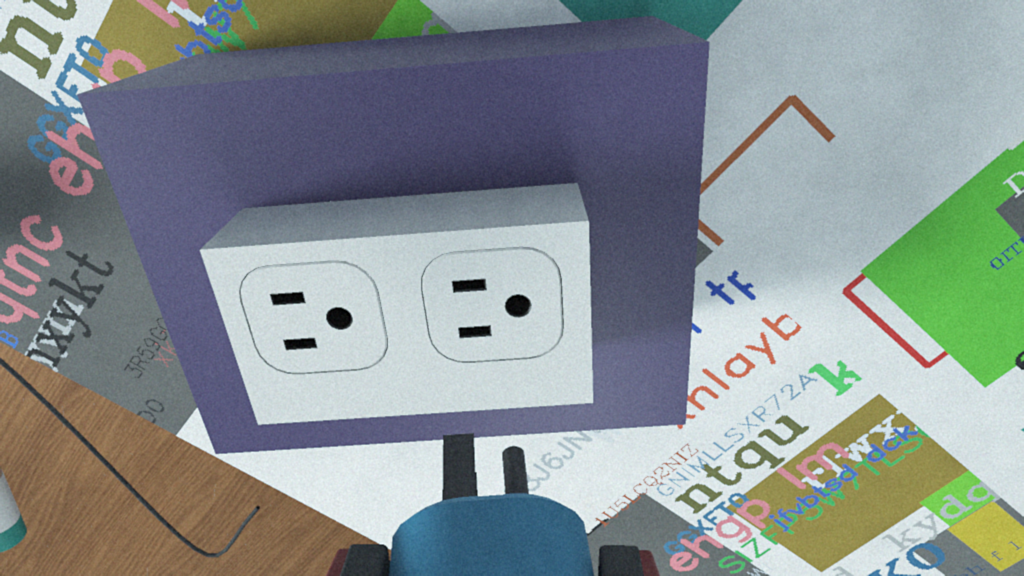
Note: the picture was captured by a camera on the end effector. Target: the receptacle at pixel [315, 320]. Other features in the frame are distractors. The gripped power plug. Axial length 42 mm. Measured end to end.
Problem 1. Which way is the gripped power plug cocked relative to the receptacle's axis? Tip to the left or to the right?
left

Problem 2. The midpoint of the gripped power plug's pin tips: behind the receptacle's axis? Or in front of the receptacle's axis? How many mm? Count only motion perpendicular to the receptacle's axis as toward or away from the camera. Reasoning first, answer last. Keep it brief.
Tip at [485, 453], receptacle at [315, 320]
Gap along the axis ≈ 30.1 mm
Pushed straight in, it lands at [488, 370]
Its miss has a component of 7.1 px away from the viewer
Scale that way ≈ 3.4 px/mm
Offset = 7.1 / 3.4 = 2.1 mm
So: 2.1 mm behind

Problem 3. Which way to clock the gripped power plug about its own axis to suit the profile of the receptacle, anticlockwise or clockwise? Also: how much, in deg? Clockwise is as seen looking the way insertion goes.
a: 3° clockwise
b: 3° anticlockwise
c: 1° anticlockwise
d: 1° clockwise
b

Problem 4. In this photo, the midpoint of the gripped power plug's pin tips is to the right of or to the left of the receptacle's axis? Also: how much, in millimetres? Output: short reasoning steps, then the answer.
Tip at [485, 453], receptacle at [315, 320]
Gap along the axis ≈ 30.1 mm
Pushed straight in, it lands at [488, 370]
Its miss has a component of 180.7 px to the right
Scale that way ≈ 4.11 px/mm
Offset = 180.7 / 4.11 = 44.0 mm
So: 44.0 mm right

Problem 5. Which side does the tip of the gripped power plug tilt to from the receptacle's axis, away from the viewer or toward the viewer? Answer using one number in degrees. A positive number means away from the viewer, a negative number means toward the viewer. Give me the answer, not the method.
-8

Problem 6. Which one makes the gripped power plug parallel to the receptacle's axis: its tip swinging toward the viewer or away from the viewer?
away

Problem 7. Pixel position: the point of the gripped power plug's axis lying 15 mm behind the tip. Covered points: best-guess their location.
[488, 516]

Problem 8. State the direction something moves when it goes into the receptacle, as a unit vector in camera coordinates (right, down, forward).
[0.00, -0.47, 0.88]

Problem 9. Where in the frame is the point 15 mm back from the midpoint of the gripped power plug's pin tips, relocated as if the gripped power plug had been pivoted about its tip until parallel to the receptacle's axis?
[482, 508]
